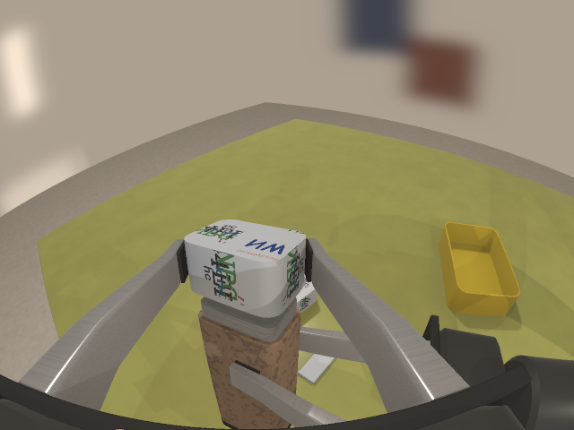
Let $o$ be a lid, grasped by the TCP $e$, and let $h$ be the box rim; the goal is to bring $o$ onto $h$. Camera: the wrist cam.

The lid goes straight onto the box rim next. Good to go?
Yes. It's lined up and straight, so slide it straight on.
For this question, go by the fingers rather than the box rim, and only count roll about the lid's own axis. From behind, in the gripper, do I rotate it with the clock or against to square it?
against
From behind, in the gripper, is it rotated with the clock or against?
with
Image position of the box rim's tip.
[248, 300]
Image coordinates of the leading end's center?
[246, 286]
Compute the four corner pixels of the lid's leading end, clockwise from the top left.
[184, 289], [228, 260], [308, 281], [274, 322]
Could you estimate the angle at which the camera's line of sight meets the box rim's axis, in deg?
55°
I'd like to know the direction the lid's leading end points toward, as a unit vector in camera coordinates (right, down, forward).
[-0.02, 0.96, 0.29]
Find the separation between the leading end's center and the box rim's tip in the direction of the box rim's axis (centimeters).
0.9 cm
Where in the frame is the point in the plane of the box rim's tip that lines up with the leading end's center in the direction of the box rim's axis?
[247, 301]
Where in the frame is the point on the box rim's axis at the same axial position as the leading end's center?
[247, 286]
